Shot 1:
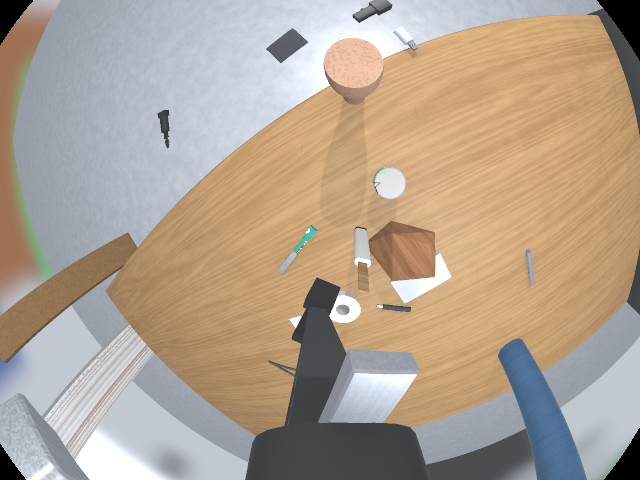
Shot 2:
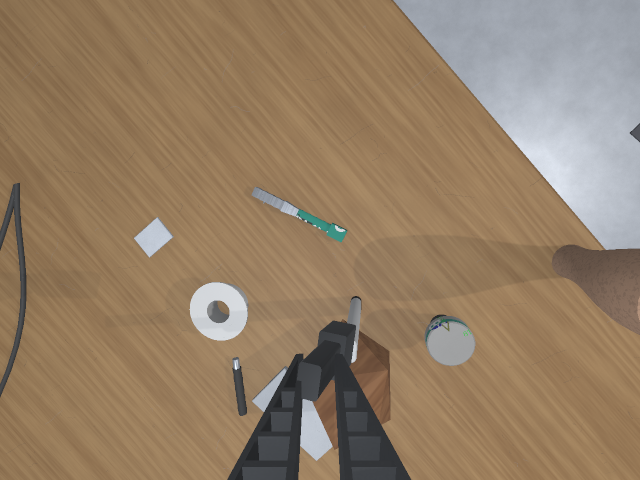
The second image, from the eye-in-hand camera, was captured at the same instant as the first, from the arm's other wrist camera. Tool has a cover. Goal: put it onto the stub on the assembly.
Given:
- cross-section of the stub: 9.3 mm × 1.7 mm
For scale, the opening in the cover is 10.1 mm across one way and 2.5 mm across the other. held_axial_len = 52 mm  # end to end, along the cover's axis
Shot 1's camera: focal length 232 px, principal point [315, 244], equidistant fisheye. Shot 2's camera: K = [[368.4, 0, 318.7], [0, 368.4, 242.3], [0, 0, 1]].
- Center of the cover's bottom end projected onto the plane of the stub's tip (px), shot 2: [342, 339]
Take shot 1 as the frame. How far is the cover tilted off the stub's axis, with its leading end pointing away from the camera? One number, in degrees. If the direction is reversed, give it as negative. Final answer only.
-6.9
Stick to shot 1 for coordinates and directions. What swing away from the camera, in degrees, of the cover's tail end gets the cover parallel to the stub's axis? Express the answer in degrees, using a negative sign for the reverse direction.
-6.9
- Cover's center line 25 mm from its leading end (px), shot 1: [316, 310]
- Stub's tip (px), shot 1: [363, 292]
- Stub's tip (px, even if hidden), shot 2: [343, 394]
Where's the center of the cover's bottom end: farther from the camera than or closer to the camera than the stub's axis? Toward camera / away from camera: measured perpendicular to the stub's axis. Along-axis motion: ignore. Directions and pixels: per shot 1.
Closer
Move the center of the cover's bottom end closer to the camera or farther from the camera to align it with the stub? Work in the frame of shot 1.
Farther
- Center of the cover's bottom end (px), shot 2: [341, 342]
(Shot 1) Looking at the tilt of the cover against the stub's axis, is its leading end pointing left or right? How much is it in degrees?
9.5° right
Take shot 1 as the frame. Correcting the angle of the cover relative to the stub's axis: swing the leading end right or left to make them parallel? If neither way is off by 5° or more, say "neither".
Left
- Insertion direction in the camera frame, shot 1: [0.16, -0.39, 0.91]
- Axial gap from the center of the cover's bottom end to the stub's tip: 3.4 mm
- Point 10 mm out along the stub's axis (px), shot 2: [342, 405]
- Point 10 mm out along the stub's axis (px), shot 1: [363, 299]
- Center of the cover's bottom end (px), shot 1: [326, 287]
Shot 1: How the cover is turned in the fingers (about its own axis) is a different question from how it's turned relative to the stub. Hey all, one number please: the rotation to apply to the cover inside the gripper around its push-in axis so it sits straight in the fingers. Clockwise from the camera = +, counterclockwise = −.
-7.8°
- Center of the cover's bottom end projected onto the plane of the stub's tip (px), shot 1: [327, 285]
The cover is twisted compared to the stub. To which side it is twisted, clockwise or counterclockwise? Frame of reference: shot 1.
Clockwise
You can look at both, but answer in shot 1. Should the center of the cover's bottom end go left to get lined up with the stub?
No
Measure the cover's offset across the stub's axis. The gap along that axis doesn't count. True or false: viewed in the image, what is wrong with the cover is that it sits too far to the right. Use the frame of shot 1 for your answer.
False
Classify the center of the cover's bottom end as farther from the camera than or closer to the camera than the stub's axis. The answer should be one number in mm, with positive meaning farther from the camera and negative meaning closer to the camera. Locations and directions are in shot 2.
-28.5
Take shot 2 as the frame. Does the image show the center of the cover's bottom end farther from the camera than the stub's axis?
No
